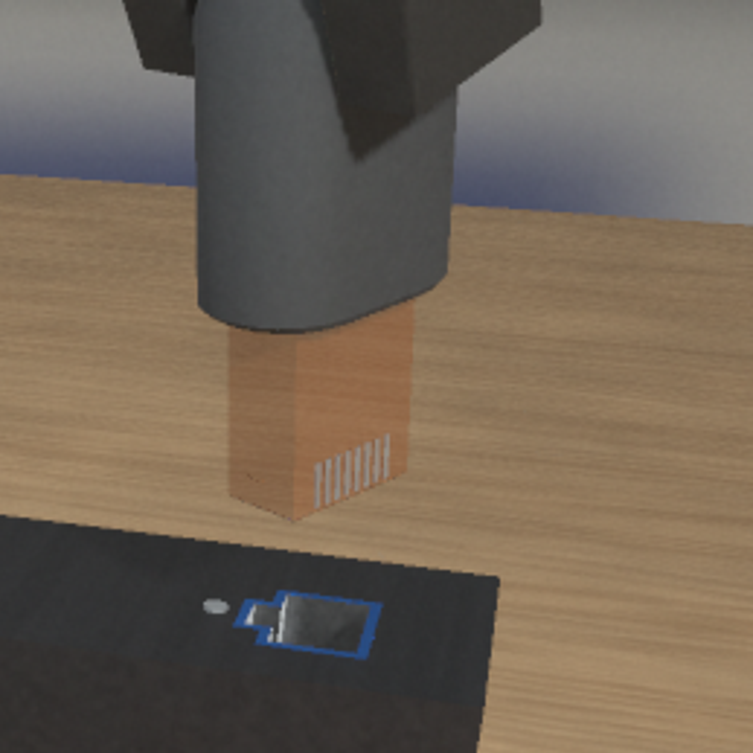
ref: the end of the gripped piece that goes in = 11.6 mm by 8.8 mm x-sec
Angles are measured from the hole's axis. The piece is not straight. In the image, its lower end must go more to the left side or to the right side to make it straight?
left
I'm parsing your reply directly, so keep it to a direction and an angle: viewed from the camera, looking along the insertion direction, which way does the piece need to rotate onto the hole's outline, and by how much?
counterclockwise 37.0°
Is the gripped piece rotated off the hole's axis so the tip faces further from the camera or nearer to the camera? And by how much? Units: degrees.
9.4° further
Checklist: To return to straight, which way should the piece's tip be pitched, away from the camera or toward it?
The tip should be pitched 9.4° toward the camera.
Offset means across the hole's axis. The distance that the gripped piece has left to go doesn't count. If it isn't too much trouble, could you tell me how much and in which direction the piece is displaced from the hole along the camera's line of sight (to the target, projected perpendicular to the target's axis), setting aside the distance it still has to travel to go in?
6.6 mm toward the camera
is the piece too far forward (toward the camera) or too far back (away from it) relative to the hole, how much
too far forward, 6.6 mm
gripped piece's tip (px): (317,486)
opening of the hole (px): (320,623)
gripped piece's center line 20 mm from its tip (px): (323,223)
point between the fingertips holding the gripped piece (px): (330,46)
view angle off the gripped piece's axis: 65.1°
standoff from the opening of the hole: 13.1 mm
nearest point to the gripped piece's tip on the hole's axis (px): (341,465)
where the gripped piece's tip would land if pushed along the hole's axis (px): (296,649)
